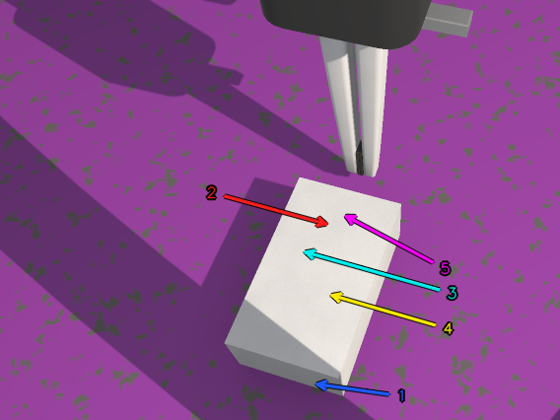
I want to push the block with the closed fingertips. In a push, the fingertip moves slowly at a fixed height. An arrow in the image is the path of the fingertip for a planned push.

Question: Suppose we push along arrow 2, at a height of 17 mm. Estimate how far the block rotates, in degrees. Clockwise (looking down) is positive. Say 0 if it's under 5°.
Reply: 22

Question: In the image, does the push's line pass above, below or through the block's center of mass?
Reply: Above it

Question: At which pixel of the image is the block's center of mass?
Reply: (320, 283)

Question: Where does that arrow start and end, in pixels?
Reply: From (225, 196) to (325, 223)
